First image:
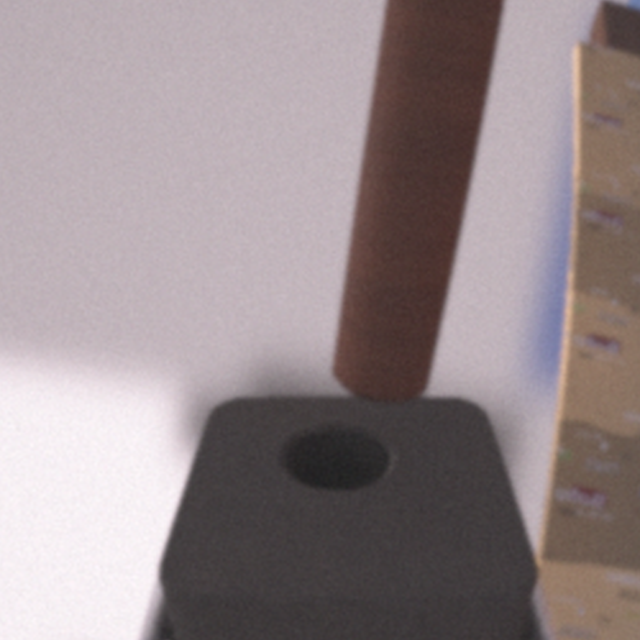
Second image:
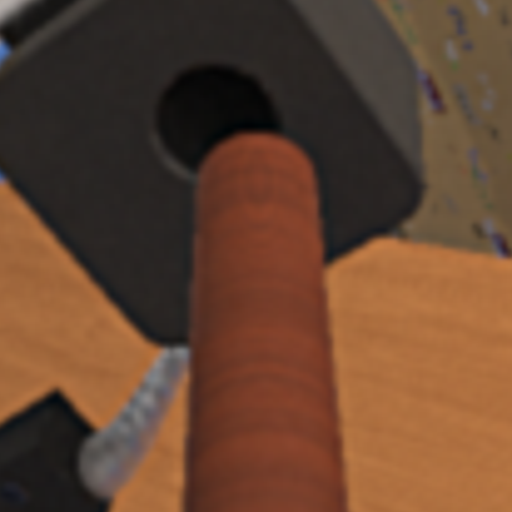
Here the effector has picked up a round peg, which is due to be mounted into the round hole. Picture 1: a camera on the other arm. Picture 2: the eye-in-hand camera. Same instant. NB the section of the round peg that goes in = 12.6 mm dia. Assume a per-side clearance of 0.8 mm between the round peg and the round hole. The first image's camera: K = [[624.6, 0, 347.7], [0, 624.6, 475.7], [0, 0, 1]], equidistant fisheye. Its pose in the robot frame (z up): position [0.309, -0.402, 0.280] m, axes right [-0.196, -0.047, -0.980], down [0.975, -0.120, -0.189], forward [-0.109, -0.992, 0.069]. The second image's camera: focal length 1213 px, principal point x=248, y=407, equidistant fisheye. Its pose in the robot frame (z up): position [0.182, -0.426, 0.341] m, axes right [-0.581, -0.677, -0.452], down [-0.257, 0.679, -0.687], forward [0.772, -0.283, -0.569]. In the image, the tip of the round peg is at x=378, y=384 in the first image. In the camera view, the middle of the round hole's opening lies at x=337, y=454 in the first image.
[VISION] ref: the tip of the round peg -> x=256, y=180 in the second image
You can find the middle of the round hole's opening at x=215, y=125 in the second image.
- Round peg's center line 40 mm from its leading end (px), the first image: x=434, y=66
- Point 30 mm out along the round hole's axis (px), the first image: x=335, y=230
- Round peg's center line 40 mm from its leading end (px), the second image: x=263, y=424
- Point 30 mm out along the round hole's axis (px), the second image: x=174, y=247
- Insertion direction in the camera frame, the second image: [0.10, -0.58, 0.81]
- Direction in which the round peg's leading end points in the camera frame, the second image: [-0.01, -0.65, 0.76]
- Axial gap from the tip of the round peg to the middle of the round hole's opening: 9 mm
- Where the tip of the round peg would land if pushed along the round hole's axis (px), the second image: x=263, y=147
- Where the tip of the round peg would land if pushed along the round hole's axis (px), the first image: x=377, y=441
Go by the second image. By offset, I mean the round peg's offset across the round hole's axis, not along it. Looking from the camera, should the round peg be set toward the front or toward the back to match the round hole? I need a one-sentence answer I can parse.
It should be set toward the front.
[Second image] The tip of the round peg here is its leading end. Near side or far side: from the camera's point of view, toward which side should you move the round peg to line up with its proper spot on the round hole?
Near side
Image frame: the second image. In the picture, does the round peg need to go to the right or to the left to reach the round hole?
It needs to go to the left.
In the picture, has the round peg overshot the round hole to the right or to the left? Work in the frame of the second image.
It has overshot to the right.
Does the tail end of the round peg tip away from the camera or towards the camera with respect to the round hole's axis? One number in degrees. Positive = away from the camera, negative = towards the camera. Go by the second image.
3
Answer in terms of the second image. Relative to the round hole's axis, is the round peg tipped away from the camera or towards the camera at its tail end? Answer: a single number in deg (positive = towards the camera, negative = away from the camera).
-3
